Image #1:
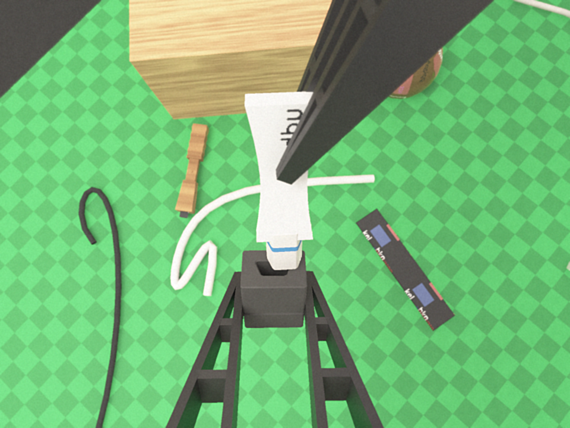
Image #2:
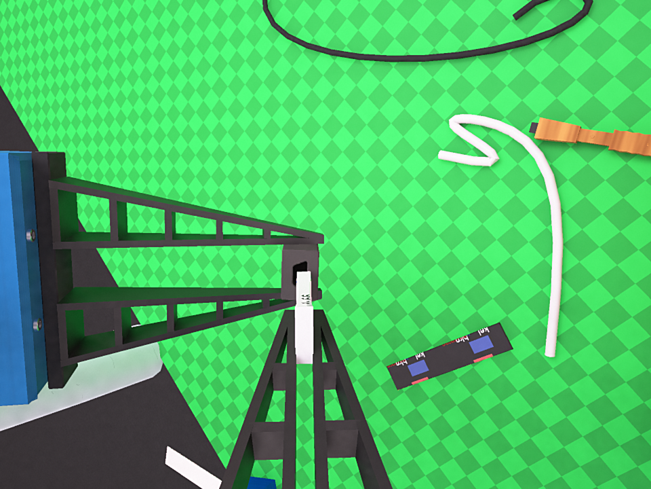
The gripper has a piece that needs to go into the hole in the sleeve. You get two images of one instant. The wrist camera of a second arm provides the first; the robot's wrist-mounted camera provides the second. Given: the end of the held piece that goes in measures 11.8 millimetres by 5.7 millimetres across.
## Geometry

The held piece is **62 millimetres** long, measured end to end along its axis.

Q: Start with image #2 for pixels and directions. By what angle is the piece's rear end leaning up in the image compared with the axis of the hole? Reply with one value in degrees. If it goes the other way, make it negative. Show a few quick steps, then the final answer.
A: Tip at [303, 284]
50 mm back along its center line: [304, 322]
If it were straight, that would be at [303, 326]
The difference has a component of 3.7 px up in the image
At about 3.01 px/mm, that's 3.7 / 3.01 = 1.2 mm
Its rear end leans asin(1.2 / 50) = 1° that way, so its tip points down in the image
Final answer: 1
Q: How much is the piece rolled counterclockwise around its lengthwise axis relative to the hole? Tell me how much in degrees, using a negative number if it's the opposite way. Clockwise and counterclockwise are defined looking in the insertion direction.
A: 2
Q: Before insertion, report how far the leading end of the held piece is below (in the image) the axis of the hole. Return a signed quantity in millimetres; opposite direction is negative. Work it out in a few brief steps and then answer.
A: Tip at [303, 284], hole at [299, 275]
Gap along the axis ≈ 0.3 mm
Pushed straight in, it lands at [303, 284]
Its miss has a component of 8.8 px down in the image
Scale that way ≈ 2.32 px/mm
Offset = 8.8 / 2.32 = 3.8 mm
Final answer: 3.8
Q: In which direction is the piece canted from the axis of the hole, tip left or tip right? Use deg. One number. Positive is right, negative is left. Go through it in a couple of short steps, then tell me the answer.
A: Tip at [303, 284]
50 mm back along its center line: [304, 322]
If it were straight, that would be at [303, 326]
The difference has a component of 1.1 px right
At about 3.16 px/mm, that's 1.1 / 3.16 = 0.3 mm
Its rear end leans asin(0.3 / 50) = 0° that way
Final answer: 0
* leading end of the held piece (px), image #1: [284, 262]
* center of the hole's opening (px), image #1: [273, 267]
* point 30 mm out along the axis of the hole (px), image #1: [273, 204]
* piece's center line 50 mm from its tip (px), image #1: [283, 141]
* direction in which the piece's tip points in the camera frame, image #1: [0.01, 0.69, 0.72]
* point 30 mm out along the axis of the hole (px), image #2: [298, 296]
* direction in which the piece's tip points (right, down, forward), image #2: [-0.05, -0.16, 0.99]
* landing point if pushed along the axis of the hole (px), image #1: [284, 263]
